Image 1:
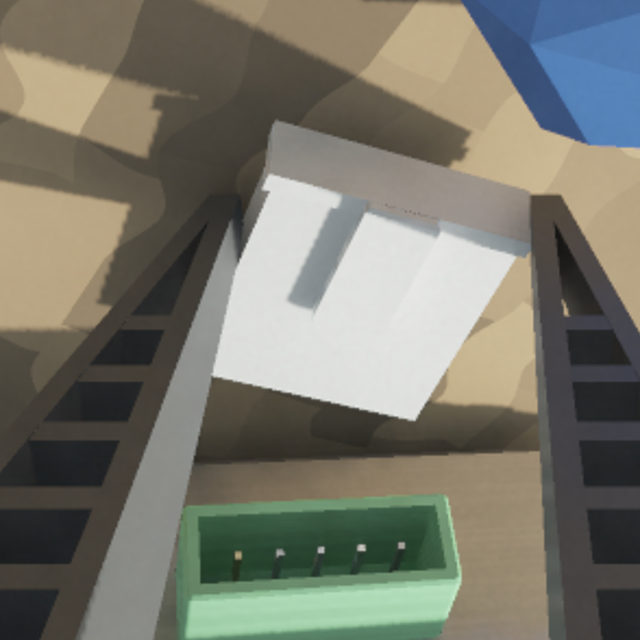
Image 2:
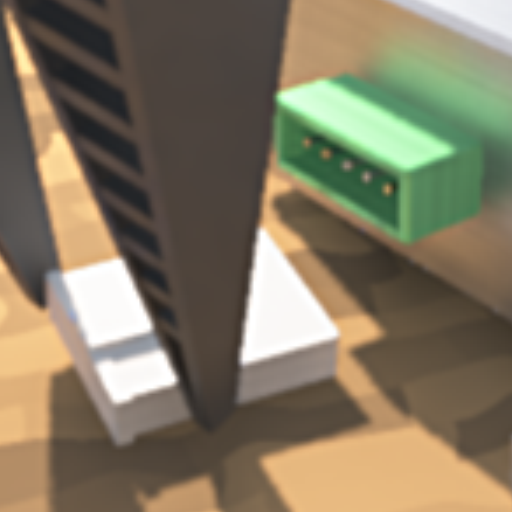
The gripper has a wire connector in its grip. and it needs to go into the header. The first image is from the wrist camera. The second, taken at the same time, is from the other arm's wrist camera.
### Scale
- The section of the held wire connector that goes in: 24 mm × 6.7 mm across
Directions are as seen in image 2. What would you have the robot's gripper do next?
Tilt the wire connector's back end 6 degrees down in the image and 9 degrees towards the camera, pivoting on its leading end. Twist it 9 degrees counterclockwise, as seen from its back end. Shift the wire connector 1.35 cm up in the image and 0.82 cm towards the camera. Then push it straight in.
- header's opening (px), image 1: [323, 542]
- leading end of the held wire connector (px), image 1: [307, 372]
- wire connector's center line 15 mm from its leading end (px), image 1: [353, 283]
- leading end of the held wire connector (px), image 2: [298, 297]
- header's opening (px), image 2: [337, 168]
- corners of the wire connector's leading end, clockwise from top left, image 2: [261, 224], [341, 334], [337, 374], [259, 263]
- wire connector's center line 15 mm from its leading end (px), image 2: [191, 326]
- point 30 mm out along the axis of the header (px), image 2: [135, 243]
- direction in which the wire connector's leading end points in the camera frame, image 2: [0.89, -0.27, 0.36]
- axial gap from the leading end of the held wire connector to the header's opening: 0.75 cm
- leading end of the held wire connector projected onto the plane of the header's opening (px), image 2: [343, 278]
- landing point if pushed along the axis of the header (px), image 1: [299, 413]

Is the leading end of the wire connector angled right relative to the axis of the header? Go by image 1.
no

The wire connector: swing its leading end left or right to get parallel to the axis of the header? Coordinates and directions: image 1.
right

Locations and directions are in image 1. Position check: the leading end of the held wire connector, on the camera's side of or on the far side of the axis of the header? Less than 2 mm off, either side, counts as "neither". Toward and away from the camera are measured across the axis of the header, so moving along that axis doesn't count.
far side

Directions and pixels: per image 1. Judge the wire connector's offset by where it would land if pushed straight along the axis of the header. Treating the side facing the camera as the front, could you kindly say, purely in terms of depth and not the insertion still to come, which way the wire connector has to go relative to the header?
Toward the front
